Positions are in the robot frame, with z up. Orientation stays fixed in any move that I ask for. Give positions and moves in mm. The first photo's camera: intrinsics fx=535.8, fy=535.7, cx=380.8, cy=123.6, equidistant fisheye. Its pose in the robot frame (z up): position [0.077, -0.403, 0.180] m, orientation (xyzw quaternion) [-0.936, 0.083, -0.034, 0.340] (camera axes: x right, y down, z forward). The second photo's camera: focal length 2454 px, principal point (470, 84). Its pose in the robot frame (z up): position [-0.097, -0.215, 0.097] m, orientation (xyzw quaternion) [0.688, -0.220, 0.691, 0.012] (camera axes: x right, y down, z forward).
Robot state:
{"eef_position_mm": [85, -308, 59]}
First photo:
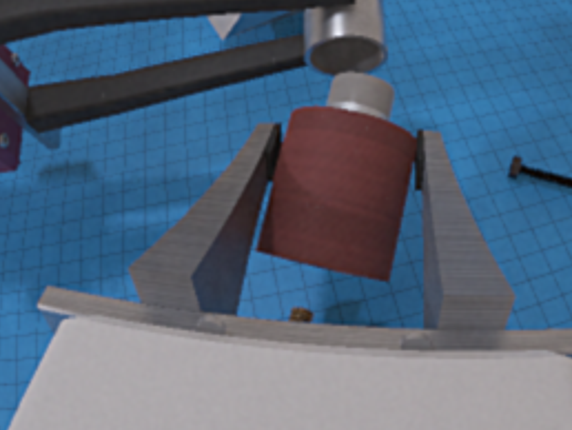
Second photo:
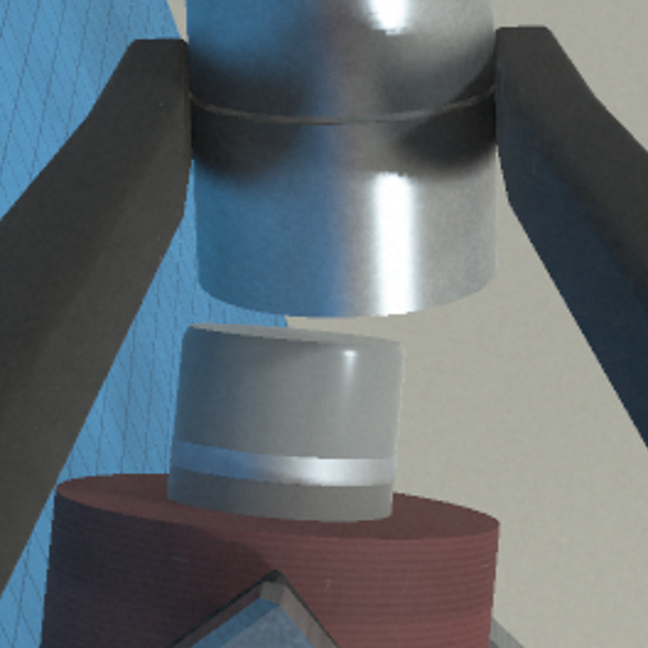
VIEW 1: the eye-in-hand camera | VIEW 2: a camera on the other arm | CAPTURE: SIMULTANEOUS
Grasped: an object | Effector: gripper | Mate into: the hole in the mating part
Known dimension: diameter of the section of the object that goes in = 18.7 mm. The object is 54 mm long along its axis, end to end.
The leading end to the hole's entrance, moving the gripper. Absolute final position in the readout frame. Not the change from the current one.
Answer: [81, -302, 65]
